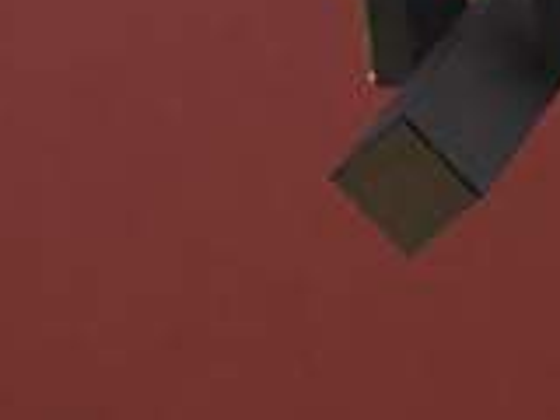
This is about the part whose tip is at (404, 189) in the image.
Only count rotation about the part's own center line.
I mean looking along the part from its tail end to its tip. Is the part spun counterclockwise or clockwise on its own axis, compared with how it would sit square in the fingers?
clockwise
